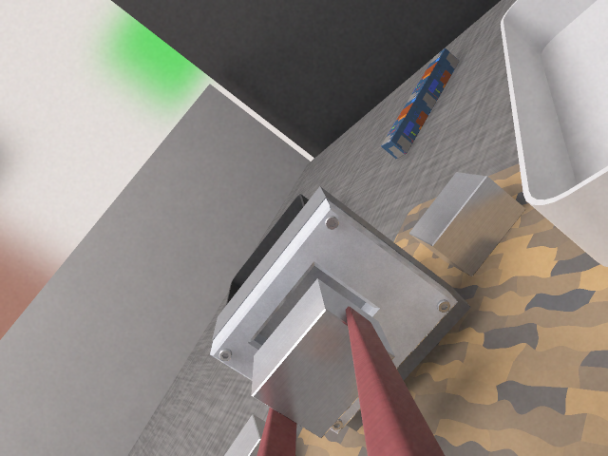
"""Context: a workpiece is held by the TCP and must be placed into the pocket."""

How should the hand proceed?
It's lined up and straight, so push it straight in.
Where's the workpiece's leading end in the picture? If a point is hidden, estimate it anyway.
[315, 338]
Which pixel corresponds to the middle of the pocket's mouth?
[313, 325]
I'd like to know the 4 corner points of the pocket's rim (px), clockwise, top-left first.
[314, 266], [374, 309], [312, 380], [253, 342]
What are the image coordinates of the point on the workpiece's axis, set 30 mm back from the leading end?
[323, 376]
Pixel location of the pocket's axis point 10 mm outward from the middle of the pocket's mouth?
[315, 336]
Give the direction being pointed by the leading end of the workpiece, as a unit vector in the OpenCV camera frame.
[-0.06, -0.29, 0.96]
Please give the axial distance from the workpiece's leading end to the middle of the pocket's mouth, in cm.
1.24 cm
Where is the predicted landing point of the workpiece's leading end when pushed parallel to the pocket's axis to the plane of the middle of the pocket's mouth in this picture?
[313, 324]
